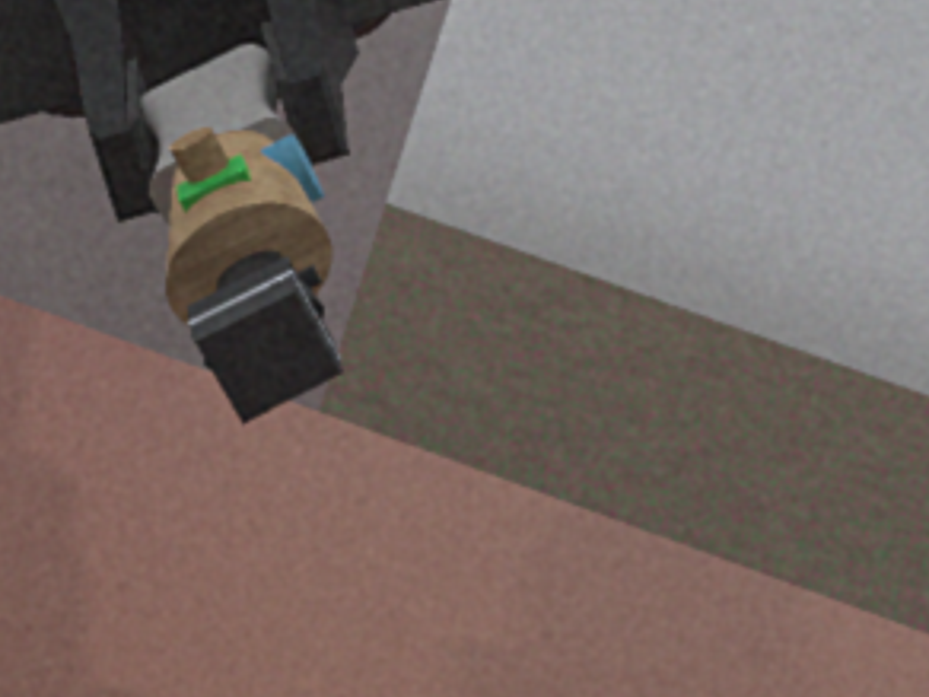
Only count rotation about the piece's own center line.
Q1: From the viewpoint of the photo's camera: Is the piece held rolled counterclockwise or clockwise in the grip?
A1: counterclockwise
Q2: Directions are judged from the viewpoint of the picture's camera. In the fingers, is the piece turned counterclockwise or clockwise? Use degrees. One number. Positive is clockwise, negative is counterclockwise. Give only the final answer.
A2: -11
